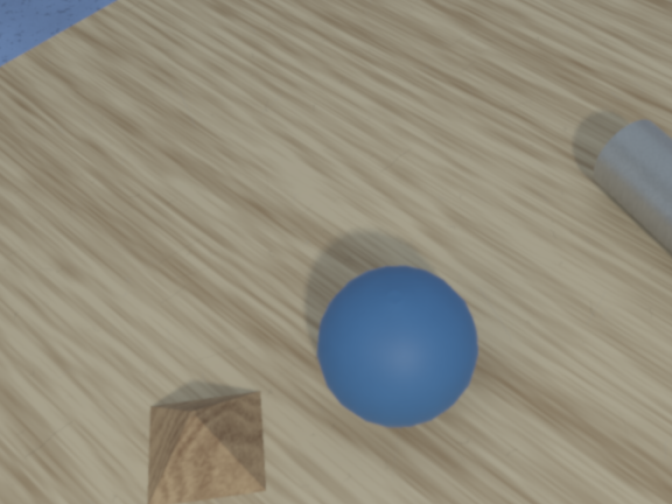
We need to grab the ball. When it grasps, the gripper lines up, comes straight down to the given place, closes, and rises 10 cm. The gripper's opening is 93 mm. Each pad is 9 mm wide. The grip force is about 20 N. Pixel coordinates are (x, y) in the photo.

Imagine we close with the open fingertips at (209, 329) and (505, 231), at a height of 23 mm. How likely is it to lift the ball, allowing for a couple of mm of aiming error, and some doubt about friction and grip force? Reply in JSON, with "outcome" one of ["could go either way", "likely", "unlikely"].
{"outcome": "unlikely"}
